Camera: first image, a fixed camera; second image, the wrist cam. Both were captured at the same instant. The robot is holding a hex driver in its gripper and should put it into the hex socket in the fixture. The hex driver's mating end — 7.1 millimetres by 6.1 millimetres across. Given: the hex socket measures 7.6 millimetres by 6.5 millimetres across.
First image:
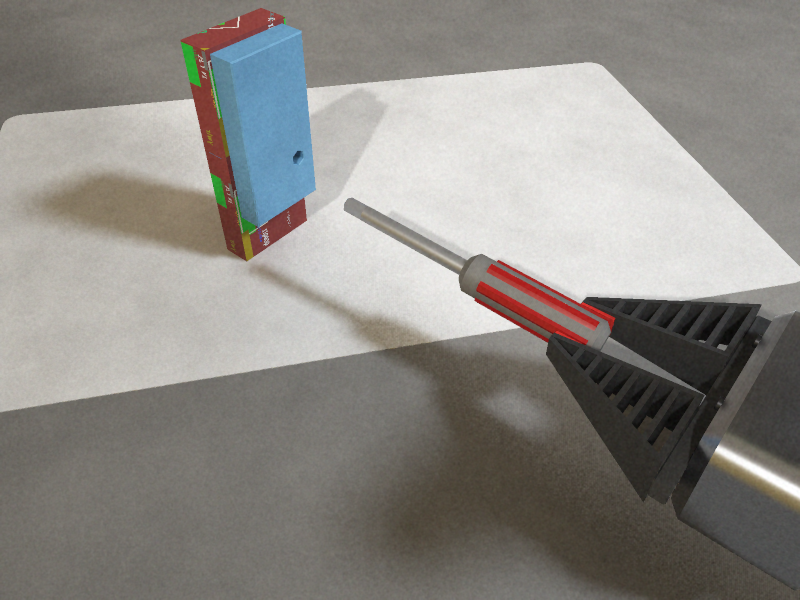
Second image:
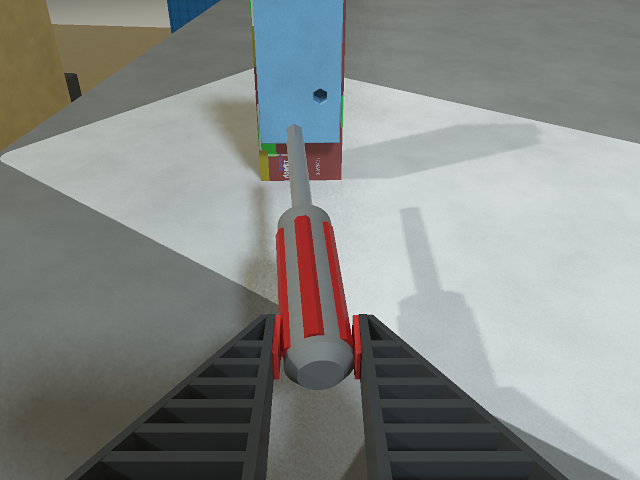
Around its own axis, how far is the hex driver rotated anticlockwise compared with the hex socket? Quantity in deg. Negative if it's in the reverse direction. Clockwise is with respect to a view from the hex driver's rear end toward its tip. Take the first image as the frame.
0
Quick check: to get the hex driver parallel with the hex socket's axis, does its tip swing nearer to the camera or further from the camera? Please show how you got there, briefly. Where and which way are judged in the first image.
If it were straight, the hex driver would be seen about 56° from end-on
It's seen about 63° from end-on
Its rear end leans 63 - 56 = 7° further from the camera, so its tip points nearer to the camera
So: Further
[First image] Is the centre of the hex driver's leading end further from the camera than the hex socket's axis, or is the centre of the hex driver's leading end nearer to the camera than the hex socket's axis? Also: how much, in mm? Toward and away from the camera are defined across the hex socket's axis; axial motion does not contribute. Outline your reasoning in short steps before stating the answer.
The first image: tip at (347, 203), hex socket at (298, 157)
The second image: tip at (294, 130), hex socket at (320, 96)
Let g be the gap along the axis, d the offset away from the first image's camera, and s the offset downward in the first image
s ≈ 8.6 mm
In the first image it looks 27.4 mm out along the axis: 0.78 g + 0.63 d - 0.01 s = 27.4
In the second image it looks -12.1 mm across the axis (right is positive): 0.64 d - 0.77 s = -12.1
Solving: g = 42.2 mm, d = -8.6 mm
So: 8.6 mm nearer
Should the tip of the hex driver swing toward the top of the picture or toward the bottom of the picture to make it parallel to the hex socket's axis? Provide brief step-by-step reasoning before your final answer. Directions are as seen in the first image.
Tip at (347, 203)
50 mm back along its center line: (441, 255)
If it were straight, that would be at (438, 250)
The difference has a component of 3.4 px toward the bottom of the picture
At about 2.43 px/mm, that's 3.4 / 2.43 = 1.4 mm
Its rear end leans asin(1.4 / 50) = 2° that way, so its tip points toward the top of the picture
So: Down
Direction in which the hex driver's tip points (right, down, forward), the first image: [-0.81, -0.48, 0.33]
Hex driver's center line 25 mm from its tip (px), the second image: (297, 162)
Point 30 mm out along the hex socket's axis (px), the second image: (322, 119)
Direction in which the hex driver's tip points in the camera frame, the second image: [-0.08, -0.62, 0.78]
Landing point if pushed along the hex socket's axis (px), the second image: (294, 96)
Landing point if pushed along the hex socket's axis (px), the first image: (280, 168)
